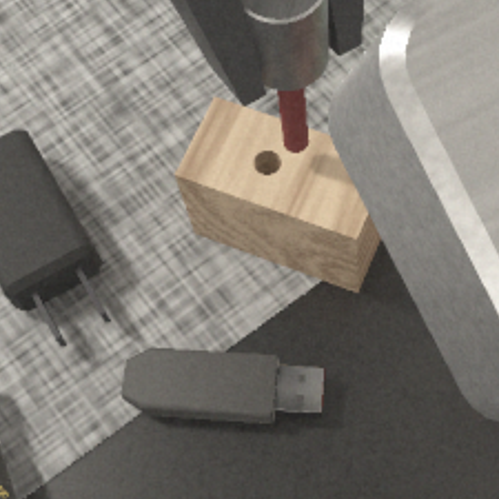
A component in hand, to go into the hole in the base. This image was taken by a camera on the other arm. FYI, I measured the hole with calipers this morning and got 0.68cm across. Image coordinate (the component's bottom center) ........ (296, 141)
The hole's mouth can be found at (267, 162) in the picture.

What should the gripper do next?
Shift the component 8 mm to the left. Then guide it straight in.
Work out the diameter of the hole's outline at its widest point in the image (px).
28 px
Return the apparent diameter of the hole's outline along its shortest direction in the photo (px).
24 px
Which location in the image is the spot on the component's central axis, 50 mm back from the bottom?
(282, 9)
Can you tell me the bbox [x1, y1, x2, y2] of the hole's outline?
[253, 150, 281, 175]
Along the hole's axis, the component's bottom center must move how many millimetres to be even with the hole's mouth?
7 mm
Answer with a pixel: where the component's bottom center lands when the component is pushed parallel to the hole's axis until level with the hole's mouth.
(298, 157)
